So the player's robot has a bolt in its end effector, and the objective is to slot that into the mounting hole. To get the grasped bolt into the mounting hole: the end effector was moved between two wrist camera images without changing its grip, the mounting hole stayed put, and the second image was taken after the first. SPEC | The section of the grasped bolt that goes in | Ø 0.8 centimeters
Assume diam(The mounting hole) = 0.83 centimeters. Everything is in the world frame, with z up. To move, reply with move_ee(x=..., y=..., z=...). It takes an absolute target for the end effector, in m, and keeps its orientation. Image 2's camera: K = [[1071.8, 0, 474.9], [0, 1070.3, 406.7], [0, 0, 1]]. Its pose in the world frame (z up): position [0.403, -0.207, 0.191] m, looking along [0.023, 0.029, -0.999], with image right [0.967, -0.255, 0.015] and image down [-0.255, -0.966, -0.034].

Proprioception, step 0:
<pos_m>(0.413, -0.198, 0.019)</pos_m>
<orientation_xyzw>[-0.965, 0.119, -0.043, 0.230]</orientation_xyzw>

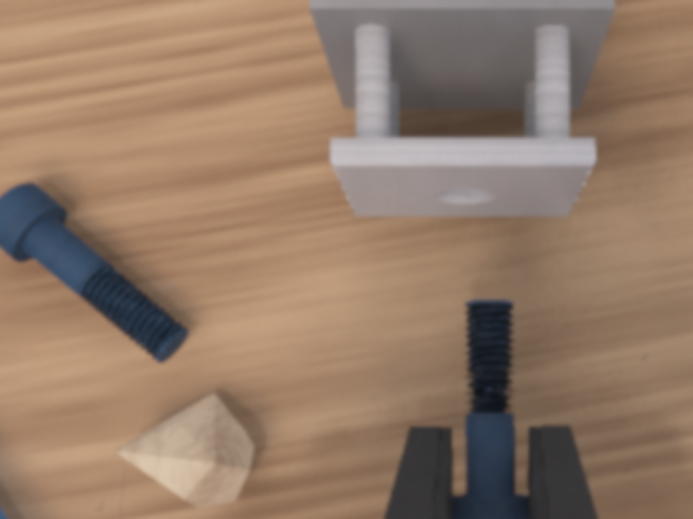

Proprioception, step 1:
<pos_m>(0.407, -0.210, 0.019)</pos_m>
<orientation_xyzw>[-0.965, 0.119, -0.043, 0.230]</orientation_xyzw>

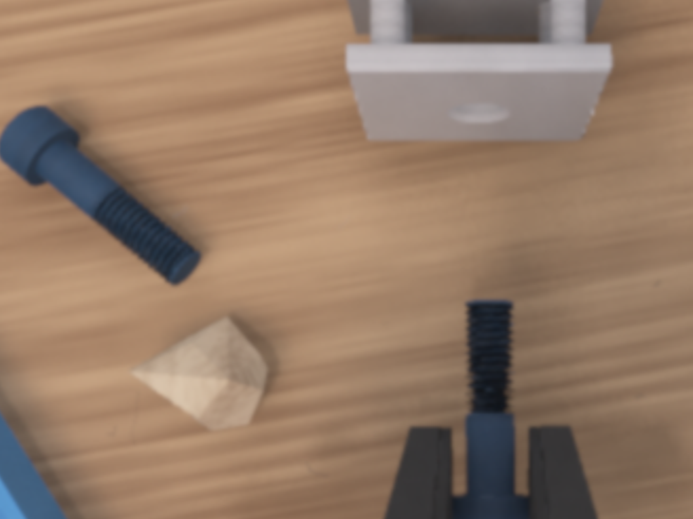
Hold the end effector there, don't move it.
move_ee(x=0.407, y=-0.210, z=0.019)

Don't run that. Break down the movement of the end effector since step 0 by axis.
(-0.006, -0.012, 0.000)

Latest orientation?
[-0.965, 0.119, -0.043, 0.230]
